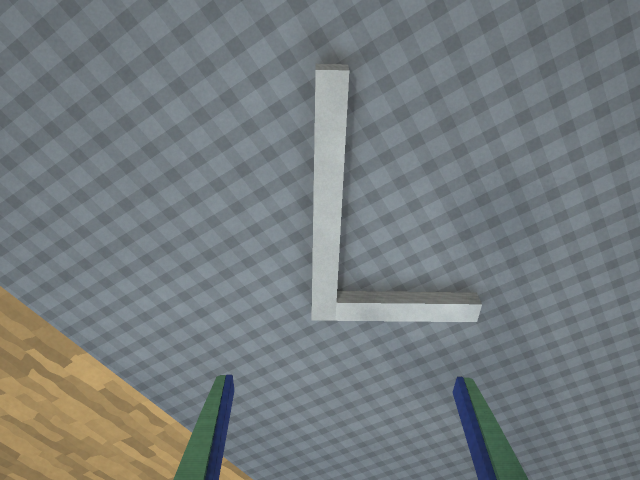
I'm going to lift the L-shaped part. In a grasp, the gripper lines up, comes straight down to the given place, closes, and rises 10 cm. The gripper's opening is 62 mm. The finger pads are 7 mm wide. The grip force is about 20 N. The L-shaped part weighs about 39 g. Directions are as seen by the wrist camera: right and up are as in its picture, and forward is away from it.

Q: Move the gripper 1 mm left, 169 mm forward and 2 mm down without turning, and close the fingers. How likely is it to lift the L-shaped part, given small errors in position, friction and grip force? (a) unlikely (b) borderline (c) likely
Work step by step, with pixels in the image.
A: Open fingertips: (280, 305) and (376, 306)
Their height above the table: 5 mm
Way in: a finger hits the L-shaped part at (379, 316).
Answer: a

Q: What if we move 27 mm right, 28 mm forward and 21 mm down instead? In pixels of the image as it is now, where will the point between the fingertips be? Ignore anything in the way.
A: (417, 419)

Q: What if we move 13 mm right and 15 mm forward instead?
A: (382, 368)

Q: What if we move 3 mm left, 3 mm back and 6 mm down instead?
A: (333, 407)

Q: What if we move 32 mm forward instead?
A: (339, 354)

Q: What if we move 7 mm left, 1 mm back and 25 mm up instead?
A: (320, 295)

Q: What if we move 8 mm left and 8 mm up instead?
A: (317, 352)

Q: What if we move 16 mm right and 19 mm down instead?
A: (399, 448)

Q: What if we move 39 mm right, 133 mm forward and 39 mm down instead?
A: (400, 379)
